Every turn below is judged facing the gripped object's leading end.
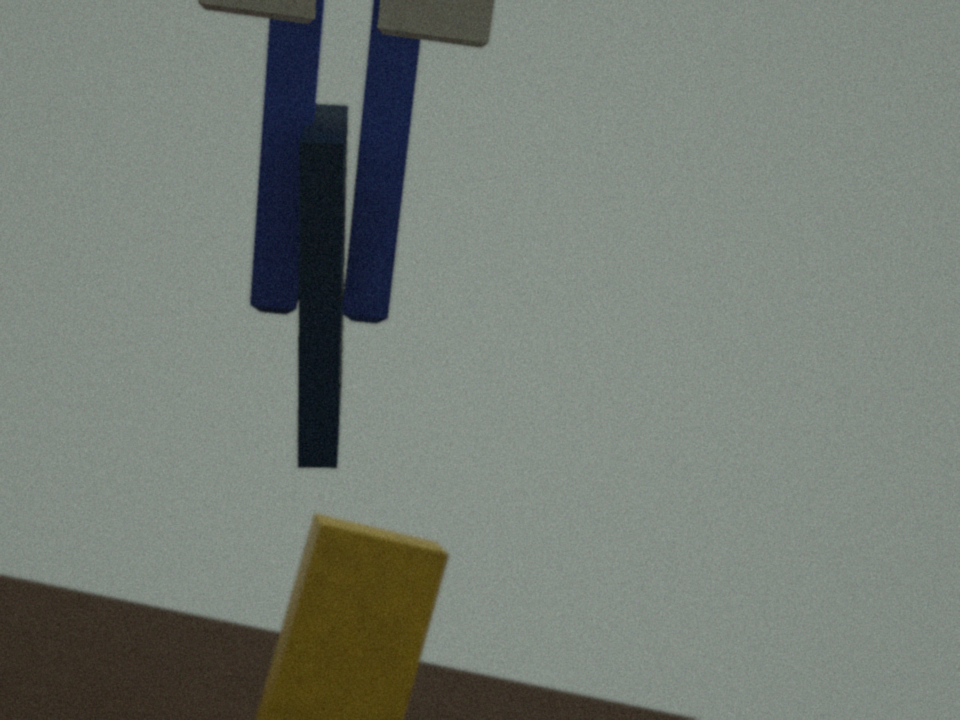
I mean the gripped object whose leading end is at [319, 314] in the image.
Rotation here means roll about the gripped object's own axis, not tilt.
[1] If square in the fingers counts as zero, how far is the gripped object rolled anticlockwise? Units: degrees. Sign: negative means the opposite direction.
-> 4.2
